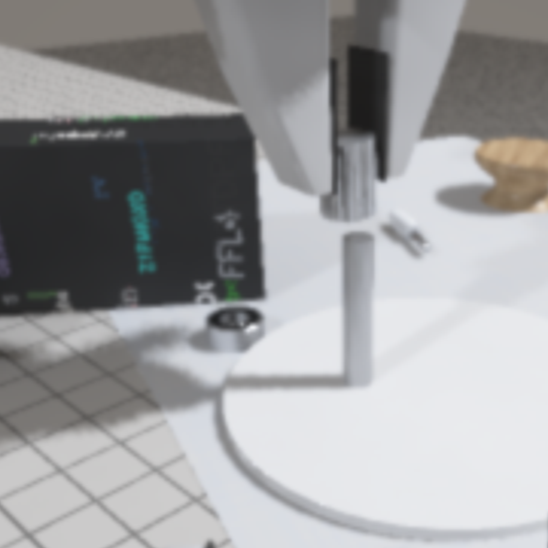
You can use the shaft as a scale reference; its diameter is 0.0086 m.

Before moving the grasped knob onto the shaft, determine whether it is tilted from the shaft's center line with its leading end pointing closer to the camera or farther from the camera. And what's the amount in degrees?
Farther, 2 degrees
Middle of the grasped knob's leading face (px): (348, 212)
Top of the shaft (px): (358, 237)
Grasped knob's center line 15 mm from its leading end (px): (345, 153)
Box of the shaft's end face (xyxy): [342, 231, 374, 243]
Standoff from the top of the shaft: 7.5 mm
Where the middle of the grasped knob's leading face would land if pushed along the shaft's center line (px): (348, 239)
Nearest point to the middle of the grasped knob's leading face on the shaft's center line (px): (358, 209)
